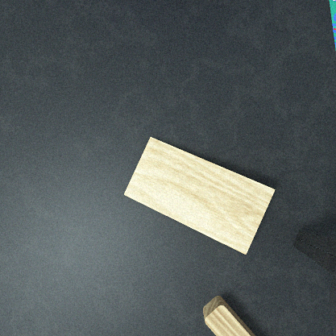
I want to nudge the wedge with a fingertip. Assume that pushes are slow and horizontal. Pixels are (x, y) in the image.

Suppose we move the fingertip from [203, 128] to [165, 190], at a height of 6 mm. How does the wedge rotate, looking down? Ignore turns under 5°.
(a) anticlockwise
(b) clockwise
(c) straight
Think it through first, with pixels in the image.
In the image, it goes mostly down.
The center of mass is at [210, 199].
The push's line passes left of the center of mass.
Pushing down, left of the center of mass, turns it counterclockwise.
Answer: a
